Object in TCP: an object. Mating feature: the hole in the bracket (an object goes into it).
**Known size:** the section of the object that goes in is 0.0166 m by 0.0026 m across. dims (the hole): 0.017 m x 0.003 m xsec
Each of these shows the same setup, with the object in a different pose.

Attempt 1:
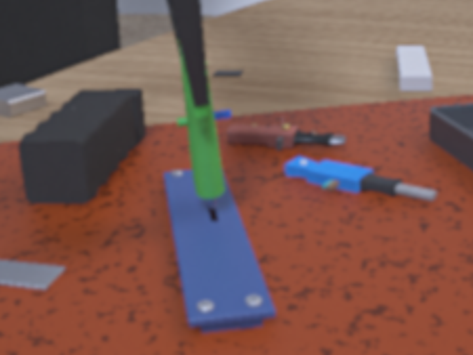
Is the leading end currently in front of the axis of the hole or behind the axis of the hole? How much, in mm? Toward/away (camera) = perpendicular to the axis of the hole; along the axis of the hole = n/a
behind, 5 mm

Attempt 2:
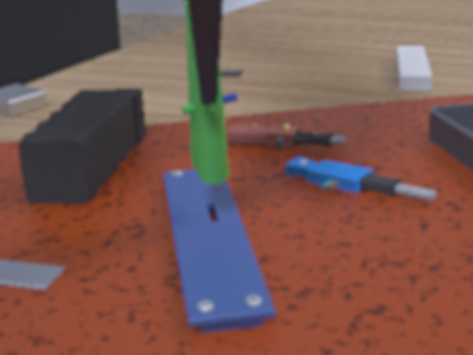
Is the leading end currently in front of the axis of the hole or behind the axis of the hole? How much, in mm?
0 mm

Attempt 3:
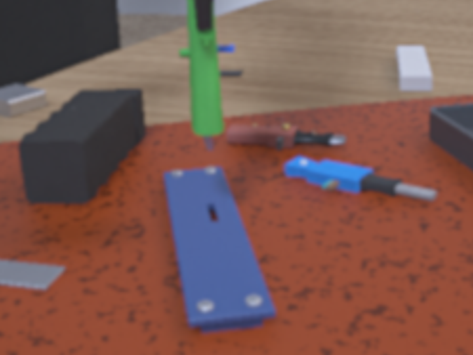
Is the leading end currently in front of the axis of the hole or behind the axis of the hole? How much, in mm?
0 mm

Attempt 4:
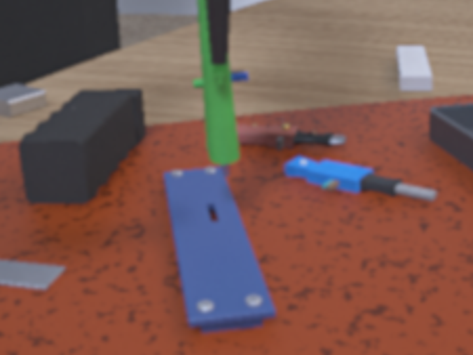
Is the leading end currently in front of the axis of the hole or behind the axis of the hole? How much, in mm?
behind, 1 mm

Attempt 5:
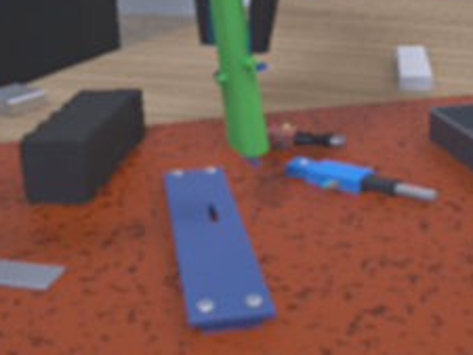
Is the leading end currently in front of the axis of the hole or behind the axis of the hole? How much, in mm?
behind, 3 mm

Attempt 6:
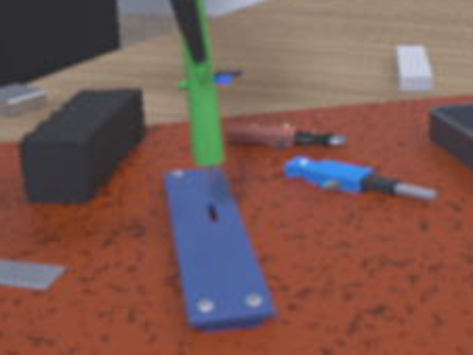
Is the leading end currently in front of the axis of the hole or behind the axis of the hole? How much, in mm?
behind, 2 mm

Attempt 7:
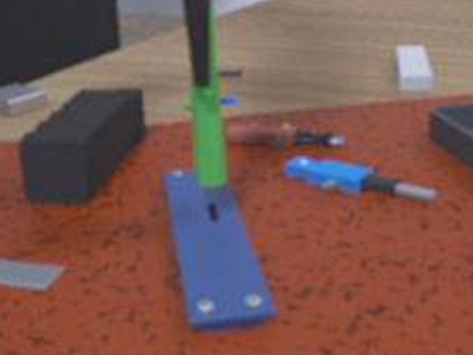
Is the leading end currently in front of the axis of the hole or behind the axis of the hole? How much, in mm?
0 mm

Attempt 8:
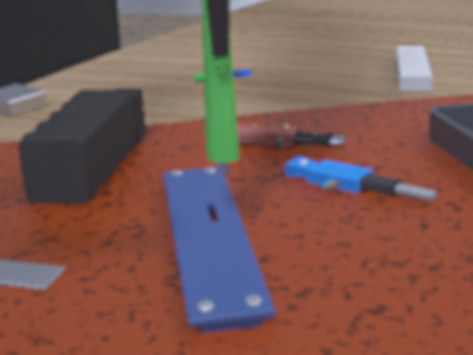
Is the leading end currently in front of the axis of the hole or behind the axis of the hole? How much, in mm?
in front, 9 mm
